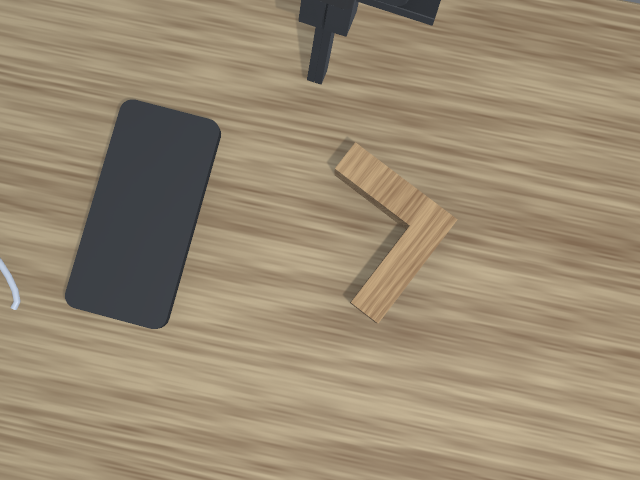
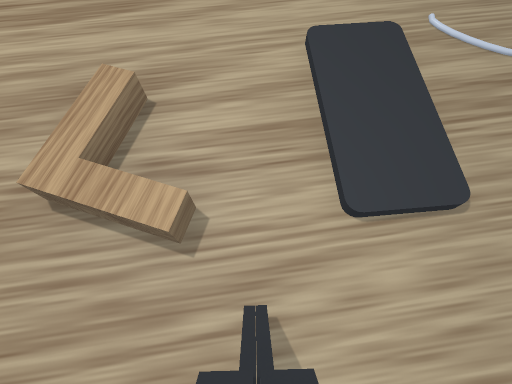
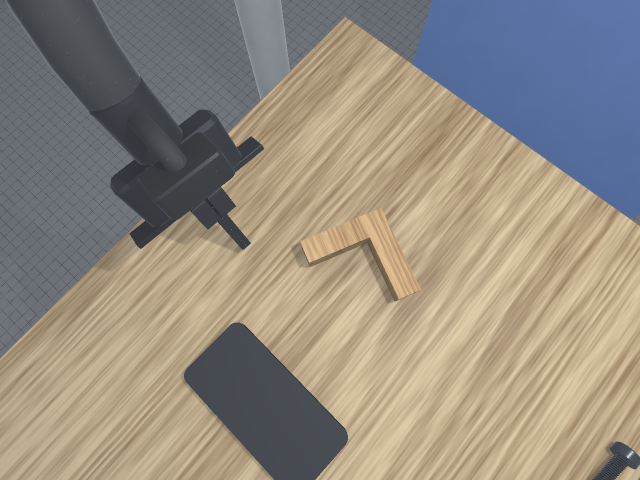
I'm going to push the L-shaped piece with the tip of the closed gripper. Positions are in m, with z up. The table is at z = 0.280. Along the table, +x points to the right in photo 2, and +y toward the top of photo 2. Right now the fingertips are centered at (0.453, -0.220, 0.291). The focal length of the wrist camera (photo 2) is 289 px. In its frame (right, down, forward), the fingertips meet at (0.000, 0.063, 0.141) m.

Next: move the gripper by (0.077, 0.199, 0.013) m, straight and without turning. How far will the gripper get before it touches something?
All the way

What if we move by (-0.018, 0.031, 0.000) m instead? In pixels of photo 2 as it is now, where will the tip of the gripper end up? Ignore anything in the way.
(221, 255)

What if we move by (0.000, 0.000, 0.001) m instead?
(255, 320)
